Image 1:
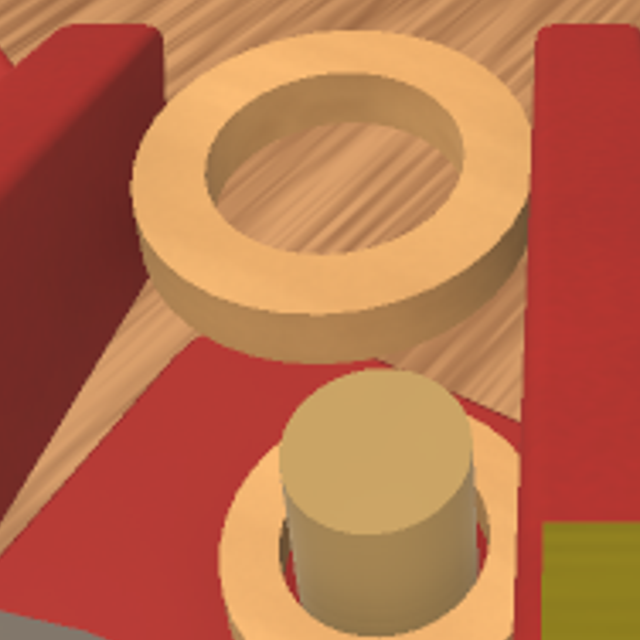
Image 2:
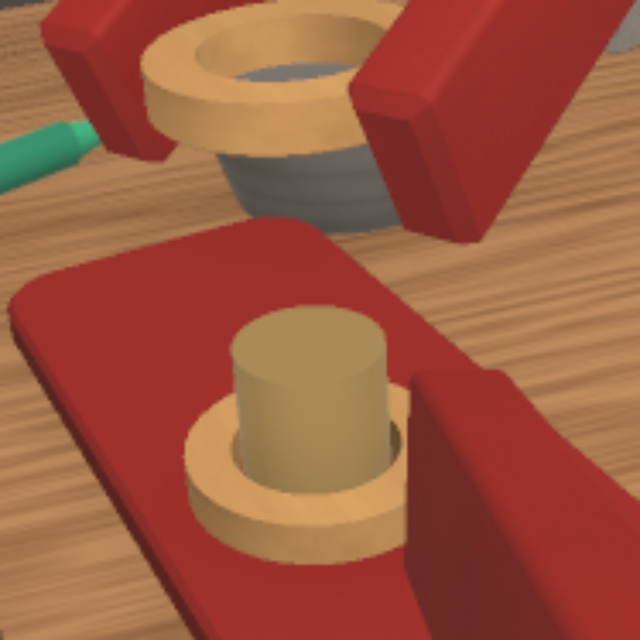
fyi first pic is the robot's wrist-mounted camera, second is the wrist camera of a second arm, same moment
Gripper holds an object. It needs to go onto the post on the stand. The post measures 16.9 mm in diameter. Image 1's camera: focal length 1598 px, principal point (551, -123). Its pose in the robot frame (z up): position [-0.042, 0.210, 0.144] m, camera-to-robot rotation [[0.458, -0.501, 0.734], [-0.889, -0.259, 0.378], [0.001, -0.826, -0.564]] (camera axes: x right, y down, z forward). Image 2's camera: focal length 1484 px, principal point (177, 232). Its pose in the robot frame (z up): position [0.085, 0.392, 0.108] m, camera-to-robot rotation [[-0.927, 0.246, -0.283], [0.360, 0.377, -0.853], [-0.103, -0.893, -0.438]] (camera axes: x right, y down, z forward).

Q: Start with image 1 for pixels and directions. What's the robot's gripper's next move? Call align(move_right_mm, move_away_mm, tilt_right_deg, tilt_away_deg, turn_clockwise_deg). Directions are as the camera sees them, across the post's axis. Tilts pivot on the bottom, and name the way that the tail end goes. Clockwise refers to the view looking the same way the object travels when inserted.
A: align(1.0, -0.4, 0, 0, 0)
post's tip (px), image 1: (376, 447)
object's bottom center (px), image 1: (340, 208)
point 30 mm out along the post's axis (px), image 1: (352, 203)
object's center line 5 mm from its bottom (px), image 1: (336, 161)
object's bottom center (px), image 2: (296, 97)
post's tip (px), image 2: (308, 343)
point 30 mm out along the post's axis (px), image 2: (288, 86)
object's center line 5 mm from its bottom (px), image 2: (292, 49)
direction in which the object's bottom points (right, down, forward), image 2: [0.11, 0.89, 0.44]
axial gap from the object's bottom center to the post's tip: 29 mm
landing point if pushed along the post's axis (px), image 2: (314, 347)
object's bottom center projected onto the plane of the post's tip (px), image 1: (364, 445)
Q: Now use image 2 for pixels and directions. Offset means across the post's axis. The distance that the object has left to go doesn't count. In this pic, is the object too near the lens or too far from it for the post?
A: Too near
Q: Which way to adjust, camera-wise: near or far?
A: Far.
